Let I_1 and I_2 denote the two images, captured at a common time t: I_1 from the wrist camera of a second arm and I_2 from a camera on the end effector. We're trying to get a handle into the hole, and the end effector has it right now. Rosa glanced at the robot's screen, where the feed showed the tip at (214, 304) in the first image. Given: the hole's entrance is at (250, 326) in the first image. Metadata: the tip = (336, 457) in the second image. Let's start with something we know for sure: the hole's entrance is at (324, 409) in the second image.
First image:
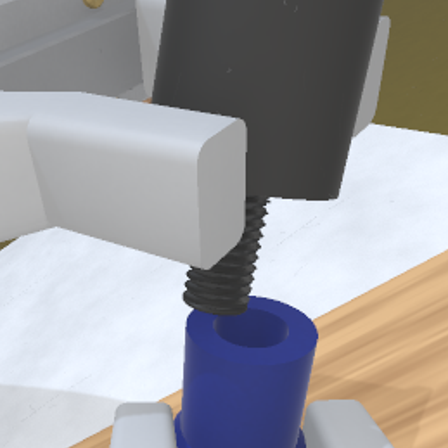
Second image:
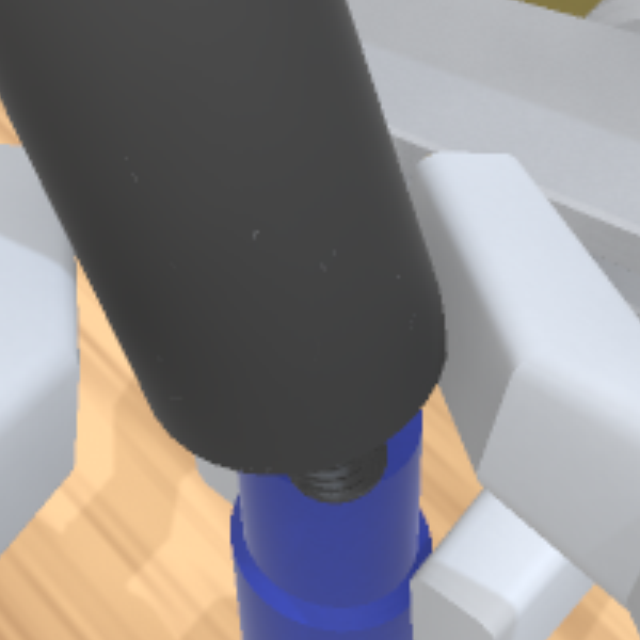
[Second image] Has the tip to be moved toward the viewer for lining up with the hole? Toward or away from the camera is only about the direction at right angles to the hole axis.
no
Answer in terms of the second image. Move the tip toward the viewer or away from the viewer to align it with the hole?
away
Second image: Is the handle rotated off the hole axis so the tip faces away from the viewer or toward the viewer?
away
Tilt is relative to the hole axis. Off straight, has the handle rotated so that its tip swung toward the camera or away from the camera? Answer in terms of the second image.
Away from the camera
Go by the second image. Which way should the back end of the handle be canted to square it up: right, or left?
It should be canted right.
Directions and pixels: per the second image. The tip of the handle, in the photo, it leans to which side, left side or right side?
right
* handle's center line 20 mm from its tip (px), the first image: (240, 165)
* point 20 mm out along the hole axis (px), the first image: (267, 189)
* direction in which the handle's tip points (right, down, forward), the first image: [-0.12, 0.92, 0.38]
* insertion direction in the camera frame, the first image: [0.01, 0.84, 0.54]
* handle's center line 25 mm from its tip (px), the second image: (264, 280)
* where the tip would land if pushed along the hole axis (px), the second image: (336, 465)
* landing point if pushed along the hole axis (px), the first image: (213, 311)
